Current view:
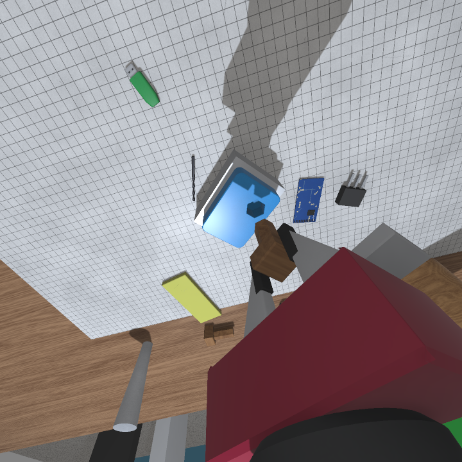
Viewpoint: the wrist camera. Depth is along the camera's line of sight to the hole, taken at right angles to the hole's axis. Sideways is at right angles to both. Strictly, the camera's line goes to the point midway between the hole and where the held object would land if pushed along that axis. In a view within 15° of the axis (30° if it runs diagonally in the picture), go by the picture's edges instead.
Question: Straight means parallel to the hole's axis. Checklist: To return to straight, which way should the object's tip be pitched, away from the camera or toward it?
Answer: The tip should be pitched 4° toward the camera.
